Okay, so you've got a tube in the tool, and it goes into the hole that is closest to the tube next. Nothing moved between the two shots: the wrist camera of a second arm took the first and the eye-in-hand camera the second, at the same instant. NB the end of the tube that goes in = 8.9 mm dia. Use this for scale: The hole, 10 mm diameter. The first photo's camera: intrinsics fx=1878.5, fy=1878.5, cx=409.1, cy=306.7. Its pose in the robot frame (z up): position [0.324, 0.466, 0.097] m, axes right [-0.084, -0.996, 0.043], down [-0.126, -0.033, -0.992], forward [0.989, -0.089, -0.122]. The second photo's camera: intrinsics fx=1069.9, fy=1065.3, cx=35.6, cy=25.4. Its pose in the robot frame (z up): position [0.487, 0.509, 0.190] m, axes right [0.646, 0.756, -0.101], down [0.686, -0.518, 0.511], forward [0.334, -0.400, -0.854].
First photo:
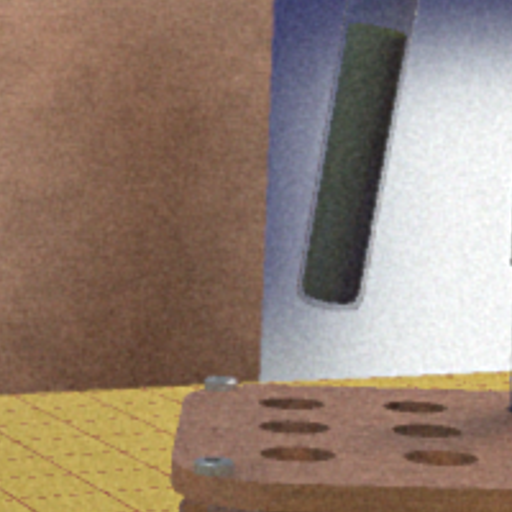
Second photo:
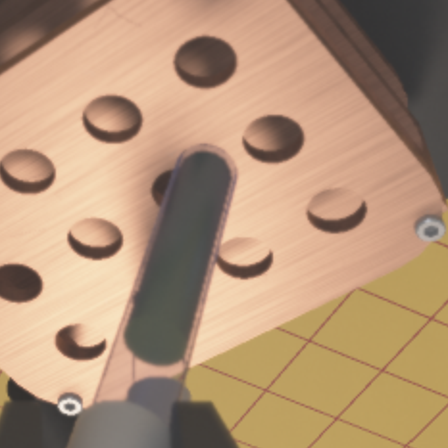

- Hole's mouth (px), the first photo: [297, 454]
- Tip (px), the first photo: [328, 301]
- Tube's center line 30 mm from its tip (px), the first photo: [369, 77]
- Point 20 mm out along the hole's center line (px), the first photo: [303, 301]
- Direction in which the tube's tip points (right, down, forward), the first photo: [-0.18, 0.94, 0.27]
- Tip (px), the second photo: [207, 167]
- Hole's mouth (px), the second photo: [205, 62]
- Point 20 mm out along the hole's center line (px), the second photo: [210, 139]
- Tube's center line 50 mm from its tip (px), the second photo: [126, 434]
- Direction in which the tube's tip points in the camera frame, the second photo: [0.30, -0.45, 0.84]
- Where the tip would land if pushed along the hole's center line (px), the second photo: [203, 91]
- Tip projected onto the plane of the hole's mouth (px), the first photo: [322, 448]
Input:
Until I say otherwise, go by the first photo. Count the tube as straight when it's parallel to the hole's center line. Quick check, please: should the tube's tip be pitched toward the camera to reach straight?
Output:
Yes
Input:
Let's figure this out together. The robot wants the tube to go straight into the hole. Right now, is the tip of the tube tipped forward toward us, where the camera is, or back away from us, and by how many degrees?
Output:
Back away from us, 9 degrees.
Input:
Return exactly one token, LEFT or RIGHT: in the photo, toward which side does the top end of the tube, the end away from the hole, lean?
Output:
RIGHT
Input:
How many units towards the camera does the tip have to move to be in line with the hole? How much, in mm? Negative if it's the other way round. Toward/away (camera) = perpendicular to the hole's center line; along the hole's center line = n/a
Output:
4.3
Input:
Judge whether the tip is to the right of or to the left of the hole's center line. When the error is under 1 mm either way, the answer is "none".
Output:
Right
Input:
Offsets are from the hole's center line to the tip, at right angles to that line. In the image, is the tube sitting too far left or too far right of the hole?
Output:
Right
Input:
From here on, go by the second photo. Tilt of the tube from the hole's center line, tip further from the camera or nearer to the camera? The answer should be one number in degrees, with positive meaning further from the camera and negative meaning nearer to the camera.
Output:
4
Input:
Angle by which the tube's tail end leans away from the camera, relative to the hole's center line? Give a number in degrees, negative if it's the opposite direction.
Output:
-4
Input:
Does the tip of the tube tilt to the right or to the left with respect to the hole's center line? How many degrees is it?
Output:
Right, 11°
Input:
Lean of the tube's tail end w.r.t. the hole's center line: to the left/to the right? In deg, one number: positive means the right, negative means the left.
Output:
-11
